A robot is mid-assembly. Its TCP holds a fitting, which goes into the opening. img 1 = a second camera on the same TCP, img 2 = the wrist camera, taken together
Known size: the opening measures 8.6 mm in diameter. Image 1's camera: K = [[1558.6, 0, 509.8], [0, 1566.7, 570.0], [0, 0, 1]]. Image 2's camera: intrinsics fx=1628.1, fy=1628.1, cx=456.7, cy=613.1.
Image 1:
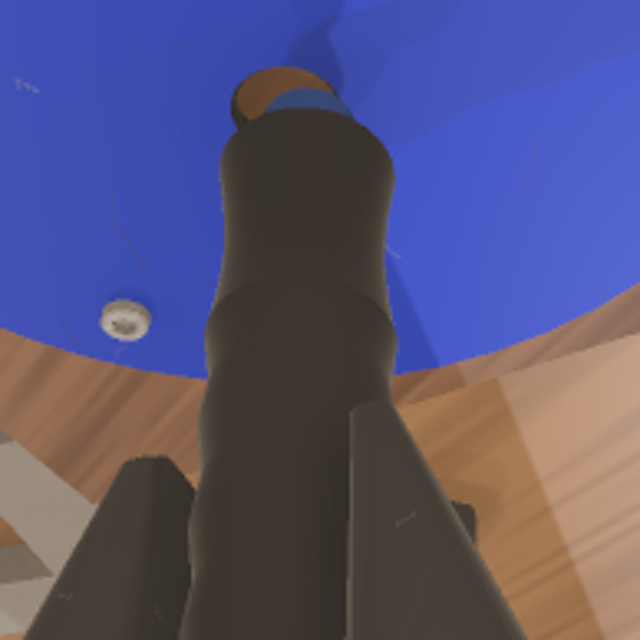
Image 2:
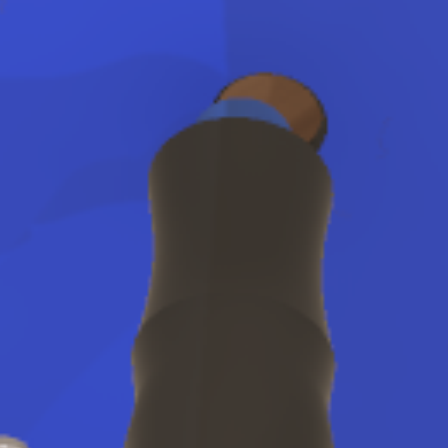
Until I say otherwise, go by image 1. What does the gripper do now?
Swing the fitting's tail end 3 deg further from the camera, pivoting on its tip. Shift the fitting 1.9 mm to the left and 0.5 mm further from the camera. Then guide it straight in.
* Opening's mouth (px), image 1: (286, 111)
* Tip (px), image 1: (309, 124)
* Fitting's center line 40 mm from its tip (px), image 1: (295, 509)
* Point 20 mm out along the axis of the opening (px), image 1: (283, 291)
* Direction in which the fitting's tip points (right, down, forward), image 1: [-0.05, -0.83, 0.56]
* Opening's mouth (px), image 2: (268, 123)
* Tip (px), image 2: (243, 136)
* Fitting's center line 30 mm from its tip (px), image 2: (231, 422)
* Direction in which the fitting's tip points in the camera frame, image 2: [-0.05, -0.83, 0.56]
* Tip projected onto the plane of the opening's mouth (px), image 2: (244, 120)
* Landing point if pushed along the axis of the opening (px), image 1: (309, 107)
